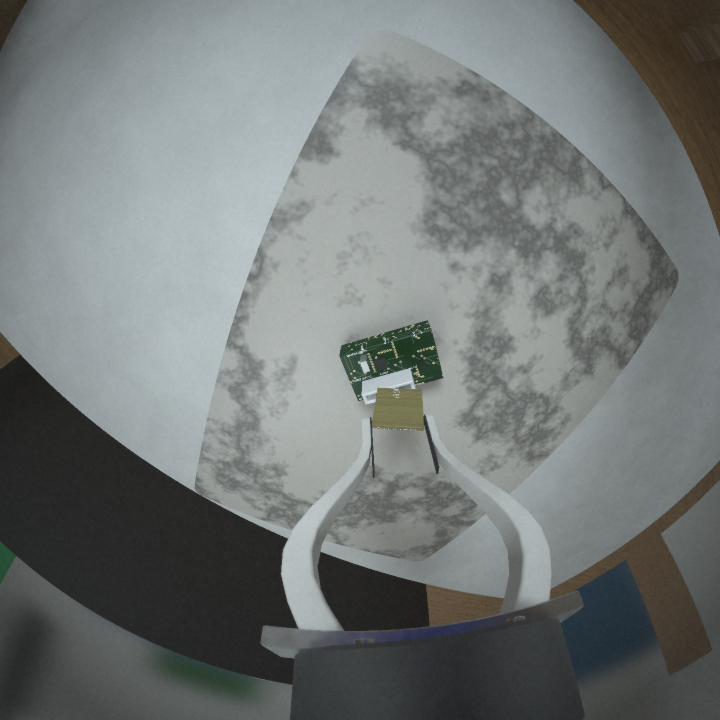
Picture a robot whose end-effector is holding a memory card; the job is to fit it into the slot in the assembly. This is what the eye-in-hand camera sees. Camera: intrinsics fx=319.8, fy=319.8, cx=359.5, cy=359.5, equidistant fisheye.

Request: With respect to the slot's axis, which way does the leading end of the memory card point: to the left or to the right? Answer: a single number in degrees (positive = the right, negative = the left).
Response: 6
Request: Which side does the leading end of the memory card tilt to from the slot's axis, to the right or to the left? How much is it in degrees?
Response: 6° right
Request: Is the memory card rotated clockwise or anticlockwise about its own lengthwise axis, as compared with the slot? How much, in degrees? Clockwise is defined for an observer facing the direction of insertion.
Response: 17° clockwise
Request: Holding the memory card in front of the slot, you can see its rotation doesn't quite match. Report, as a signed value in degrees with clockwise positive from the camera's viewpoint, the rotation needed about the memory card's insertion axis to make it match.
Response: -17 degrees
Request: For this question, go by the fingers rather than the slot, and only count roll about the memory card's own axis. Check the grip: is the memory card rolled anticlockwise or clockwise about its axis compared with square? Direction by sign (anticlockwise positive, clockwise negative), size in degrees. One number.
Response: 0
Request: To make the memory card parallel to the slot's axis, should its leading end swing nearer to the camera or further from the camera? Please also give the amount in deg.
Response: 1° nearer
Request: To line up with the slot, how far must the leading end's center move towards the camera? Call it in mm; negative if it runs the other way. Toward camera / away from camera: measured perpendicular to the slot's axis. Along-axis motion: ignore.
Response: -3.1
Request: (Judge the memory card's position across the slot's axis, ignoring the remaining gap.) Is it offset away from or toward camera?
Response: Toward
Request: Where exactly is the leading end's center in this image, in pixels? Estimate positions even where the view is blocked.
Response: (399, 390)
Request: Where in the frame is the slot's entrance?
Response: (388, 393)
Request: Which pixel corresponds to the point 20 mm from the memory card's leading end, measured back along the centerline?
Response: (398, 412)
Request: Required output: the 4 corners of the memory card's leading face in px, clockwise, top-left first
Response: (377, 387), (422, 389), (421, 392), (377, 390)
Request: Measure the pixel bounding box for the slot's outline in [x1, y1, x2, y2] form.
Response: [365, 384, 411, 401]
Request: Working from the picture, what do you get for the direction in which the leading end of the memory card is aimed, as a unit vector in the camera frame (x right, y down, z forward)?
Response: [0.13, -0.47, 0.87]
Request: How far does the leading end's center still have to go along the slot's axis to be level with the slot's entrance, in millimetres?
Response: 2.4 mm
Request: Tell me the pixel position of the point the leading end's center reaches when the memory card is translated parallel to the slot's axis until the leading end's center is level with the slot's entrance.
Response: (399, 387)
